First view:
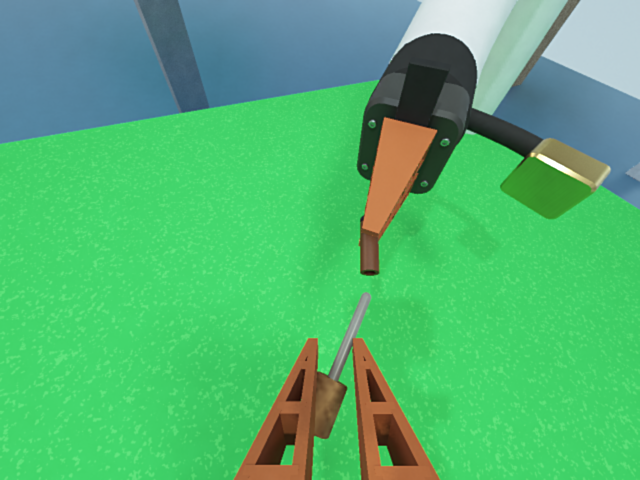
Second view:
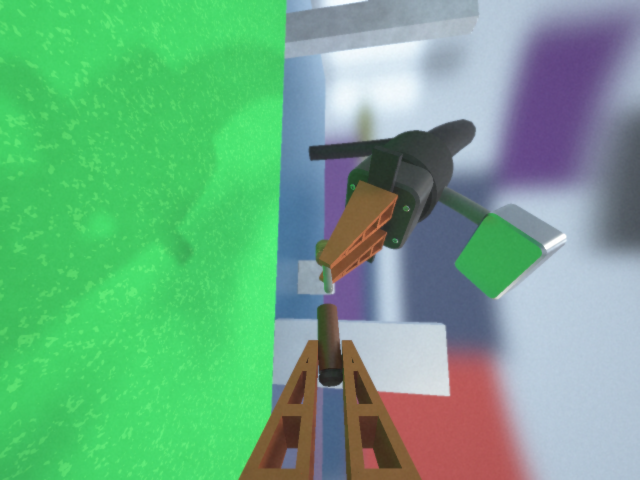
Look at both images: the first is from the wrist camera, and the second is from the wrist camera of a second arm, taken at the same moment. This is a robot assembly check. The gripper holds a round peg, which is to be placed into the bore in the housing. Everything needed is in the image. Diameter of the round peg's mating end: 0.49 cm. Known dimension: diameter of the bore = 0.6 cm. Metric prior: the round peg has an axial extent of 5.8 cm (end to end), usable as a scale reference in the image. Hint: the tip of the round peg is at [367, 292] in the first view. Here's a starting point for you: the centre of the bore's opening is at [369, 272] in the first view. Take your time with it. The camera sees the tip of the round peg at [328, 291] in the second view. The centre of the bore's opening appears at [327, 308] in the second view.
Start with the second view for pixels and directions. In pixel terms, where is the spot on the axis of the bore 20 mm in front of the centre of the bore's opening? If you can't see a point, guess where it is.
[325, 276]
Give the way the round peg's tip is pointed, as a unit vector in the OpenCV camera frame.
[0.06, 0.40, -0.92]
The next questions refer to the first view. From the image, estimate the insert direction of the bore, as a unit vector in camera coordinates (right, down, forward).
[0.06, -0.90, 0.43]
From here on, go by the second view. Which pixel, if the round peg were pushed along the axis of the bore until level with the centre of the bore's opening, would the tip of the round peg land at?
[330, 309]
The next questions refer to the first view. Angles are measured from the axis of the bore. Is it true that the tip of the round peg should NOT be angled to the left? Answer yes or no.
no
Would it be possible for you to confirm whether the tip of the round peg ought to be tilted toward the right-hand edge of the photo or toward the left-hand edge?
It ought to be tilted toward the left-hand edge.
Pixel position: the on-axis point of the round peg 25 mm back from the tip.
[346, 343]
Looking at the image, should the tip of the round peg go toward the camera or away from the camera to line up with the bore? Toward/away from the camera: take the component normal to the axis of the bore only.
away
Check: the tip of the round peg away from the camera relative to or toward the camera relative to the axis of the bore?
toward
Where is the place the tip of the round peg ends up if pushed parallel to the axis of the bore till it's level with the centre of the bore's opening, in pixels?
[367, 271]
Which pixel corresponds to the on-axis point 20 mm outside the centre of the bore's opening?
[370, 313]
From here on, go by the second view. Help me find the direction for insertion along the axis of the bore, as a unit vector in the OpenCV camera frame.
[0.06, 0.71, -0.70]
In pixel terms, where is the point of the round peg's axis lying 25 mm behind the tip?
[326, 268]
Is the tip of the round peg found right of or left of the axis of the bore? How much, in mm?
1.5 mm right
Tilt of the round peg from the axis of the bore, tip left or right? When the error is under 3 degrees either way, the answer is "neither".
neither
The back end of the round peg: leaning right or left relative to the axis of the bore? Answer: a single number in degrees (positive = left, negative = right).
1
